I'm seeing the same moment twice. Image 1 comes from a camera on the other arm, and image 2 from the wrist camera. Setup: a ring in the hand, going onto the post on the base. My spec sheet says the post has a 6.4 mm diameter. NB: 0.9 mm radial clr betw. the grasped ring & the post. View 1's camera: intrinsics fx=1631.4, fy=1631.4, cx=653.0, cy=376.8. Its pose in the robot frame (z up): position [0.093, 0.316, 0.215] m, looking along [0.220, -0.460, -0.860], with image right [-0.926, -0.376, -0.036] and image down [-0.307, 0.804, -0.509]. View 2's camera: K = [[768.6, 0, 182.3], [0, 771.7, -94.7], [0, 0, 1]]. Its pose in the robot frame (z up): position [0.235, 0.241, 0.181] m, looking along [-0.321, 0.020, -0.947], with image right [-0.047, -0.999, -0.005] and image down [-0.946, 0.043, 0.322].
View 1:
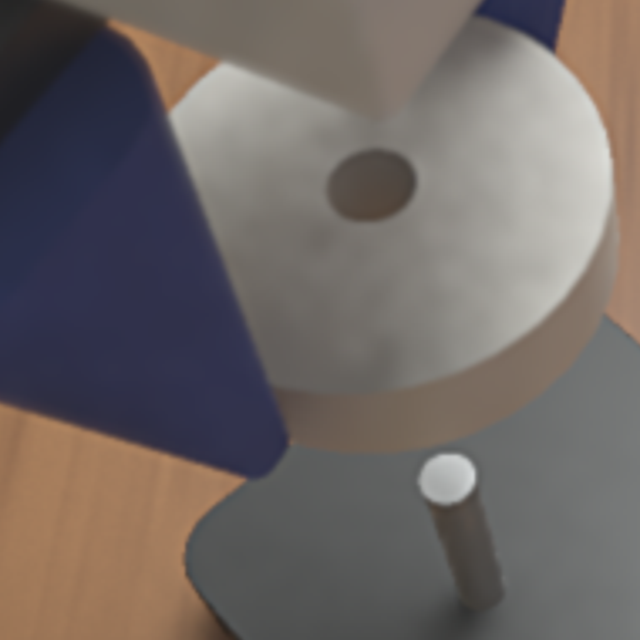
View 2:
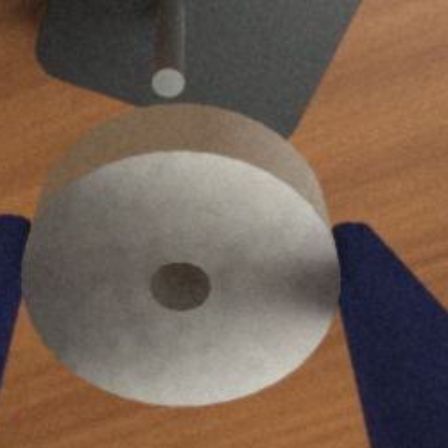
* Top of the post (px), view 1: (447, 478)
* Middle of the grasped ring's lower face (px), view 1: (393, 255)
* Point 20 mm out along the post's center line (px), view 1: (419, 391)
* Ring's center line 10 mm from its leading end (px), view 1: (373, 191)
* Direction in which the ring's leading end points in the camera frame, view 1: [0.04, 0.50, 0.86]
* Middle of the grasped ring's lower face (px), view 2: (181, 228)
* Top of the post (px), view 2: (168, 83)
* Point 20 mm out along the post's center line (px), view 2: (165, 145)
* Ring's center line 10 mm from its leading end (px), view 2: (180, 281)
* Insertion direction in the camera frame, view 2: [0.01, -0.32, 0.95]
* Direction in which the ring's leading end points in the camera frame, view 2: [0.01, -0.32, 0.95]
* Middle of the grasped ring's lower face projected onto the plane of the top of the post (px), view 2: (182, 80)
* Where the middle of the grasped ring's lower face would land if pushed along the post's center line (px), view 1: (454, 456)
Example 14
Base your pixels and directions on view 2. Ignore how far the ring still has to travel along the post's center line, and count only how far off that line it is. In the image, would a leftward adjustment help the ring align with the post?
Yes
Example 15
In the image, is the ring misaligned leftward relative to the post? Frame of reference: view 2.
No
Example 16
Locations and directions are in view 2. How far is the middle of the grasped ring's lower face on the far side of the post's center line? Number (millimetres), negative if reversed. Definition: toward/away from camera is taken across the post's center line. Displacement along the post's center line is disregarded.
-0.7
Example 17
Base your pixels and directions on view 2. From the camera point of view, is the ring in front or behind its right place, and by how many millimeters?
In front, 0.7 mm
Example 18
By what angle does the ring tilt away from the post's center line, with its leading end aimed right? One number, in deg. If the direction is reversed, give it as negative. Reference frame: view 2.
0
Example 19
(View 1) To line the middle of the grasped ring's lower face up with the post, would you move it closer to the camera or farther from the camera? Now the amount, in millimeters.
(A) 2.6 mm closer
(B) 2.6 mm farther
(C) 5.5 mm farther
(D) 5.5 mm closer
A
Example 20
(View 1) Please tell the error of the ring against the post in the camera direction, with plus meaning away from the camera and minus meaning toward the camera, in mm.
+2.6 mm
